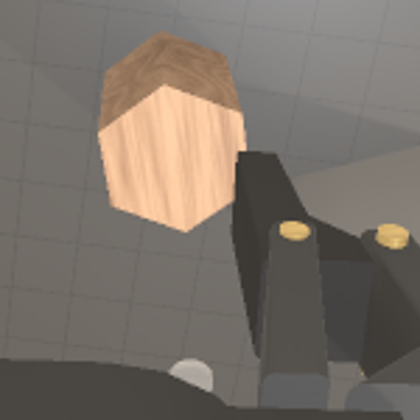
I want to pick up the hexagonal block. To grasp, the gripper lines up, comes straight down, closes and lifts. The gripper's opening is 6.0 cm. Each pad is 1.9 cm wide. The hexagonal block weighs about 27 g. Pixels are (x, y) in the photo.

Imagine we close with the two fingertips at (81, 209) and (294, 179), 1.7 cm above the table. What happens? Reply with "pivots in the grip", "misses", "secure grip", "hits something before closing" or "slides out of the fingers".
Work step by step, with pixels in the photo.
Way in: clear.
The fingers overlap it by 2.5 cm from their tips.
They meet a corner or a slope.
That's too steep for friction to hold.
Answer: slides out of the fingers
